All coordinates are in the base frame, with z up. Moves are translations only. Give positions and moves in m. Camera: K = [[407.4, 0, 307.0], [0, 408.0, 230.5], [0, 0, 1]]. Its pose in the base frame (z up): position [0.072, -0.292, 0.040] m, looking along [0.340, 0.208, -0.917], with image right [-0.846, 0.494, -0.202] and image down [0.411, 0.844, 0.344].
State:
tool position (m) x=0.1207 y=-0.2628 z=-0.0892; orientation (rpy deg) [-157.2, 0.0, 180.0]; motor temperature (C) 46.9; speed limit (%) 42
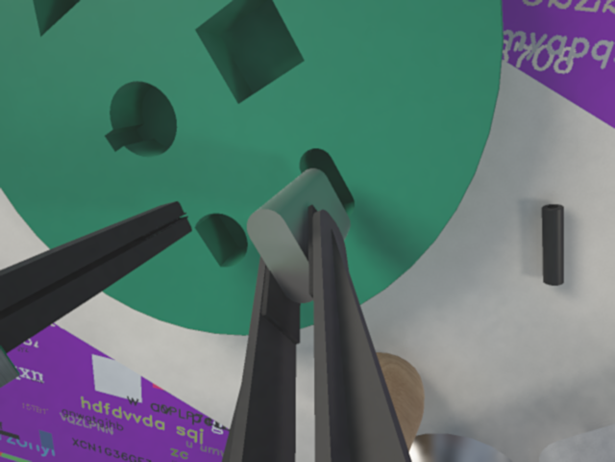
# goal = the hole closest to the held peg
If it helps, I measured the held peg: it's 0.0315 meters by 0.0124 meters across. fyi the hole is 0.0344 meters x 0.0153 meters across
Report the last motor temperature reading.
46.9 C

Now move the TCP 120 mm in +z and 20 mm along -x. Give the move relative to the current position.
x=-0.0200 y=0.0000 z=0.1200

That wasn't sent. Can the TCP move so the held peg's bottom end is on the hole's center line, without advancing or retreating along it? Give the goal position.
x=0.1193 y=-0.2675 z=-0.0892
